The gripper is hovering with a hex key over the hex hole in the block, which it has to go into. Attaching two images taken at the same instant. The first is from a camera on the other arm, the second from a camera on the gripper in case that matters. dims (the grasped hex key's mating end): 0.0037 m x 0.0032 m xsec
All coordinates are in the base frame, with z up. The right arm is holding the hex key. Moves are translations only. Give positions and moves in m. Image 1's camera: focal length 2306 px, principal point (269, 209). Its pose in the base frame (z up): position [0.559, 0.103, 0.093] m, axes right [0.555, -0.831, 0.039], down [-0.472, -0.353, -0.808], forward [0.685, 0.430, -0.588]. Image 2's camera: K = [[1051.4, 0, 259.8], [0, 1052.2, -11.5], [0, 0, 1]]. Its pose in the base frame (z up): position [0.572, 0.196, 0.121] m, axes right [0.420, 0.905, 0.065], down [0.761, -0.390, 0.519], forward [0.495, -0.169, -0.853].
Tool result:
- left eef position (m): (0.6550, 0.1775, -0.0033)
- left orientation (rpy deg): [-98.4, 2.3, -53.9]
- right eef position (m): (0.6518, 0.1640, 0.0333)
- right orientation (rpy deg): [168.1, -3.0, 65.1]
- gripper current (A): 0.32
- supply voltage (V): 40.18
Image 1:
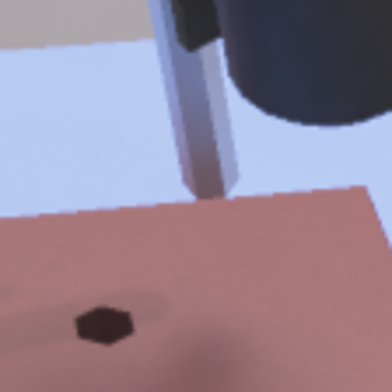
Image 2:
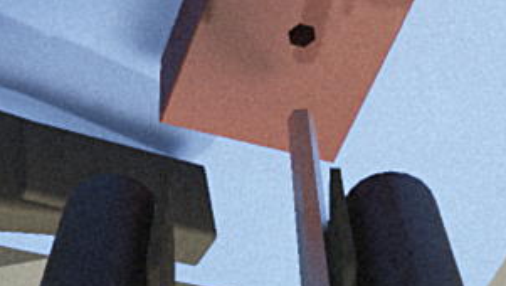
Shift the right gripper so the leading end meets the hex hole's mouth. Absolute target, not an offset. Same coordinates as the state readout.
(0.6456, 0.1680, 0.0238)
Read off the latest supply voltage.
40.18 V
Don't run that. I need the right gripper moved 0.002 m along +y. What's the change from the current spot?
(0.0000, 0.0020, 0.0000)
